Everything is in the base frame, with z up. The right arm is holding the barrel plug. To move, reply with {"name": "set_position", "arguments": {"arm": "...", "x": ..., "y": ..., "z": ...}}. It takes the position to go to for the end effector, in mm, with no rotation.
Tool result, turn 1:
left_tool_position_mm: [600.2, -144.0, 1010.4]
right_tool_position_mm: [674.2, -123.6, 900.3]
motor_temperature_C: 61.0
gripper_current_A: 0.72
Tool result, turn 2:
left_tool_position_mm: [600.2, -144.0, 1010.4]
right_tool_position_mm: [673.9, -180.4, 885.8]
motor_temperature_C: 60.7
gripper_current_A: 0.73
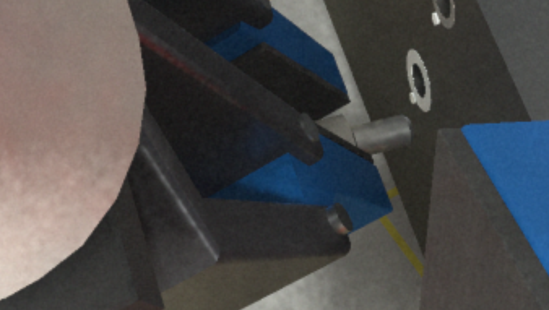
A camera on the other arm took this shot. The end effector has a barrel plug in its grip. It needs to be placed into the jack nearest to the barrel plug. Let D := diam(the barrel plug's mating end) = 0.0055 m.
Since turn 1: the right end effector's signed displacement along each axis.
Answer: [-0.3, -56.8, -14.5]
